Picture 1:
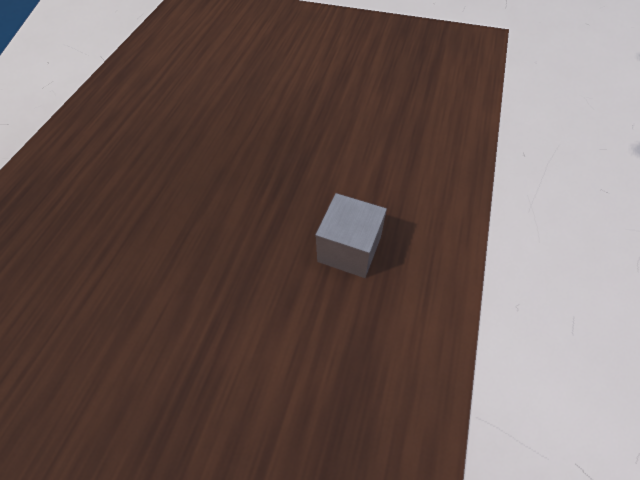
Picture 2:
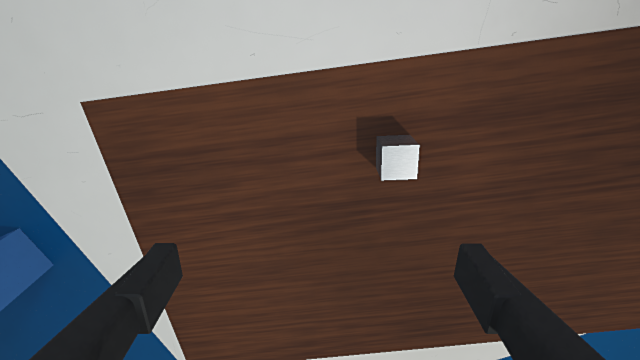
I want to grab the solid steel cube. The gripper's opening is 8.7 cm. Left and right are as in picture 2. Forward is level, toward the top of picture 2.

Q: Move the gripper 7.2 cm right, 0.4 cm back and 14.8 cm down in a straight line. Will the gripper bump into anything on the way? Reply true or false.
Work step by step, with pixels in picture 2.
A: Path of the gripper's tip: (318, 260) to (418, 139)
Height above the table: 18.4 cm to 3.6 cm
Nothing is in the way.
Answer: false
